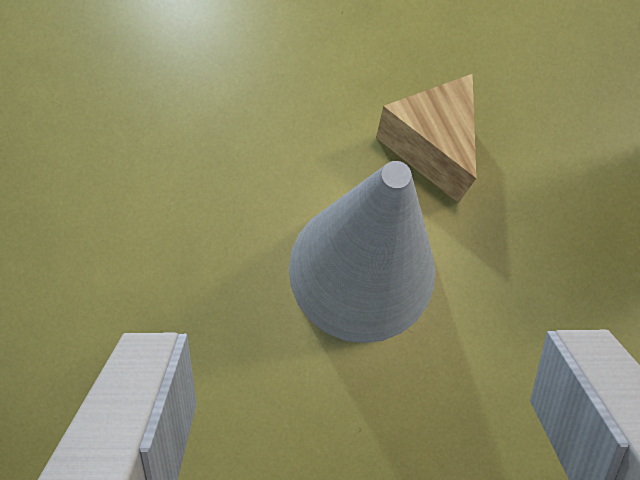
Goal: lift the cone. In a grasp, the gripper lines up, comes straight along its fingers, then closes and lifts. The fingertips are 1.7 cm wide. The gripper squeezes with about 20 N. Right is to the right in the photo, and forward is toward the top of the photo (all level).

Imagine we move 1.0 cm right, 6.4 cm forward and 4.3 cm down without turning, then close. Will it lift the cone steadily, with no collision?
Yes

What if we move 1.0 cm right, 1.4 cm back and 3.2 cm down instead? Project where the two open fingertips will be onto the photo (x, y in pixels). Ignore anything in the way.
[260, 440] and [531, 437]

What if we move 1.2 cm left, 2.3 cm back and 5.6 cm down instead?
[185, 471] and [419, 468]
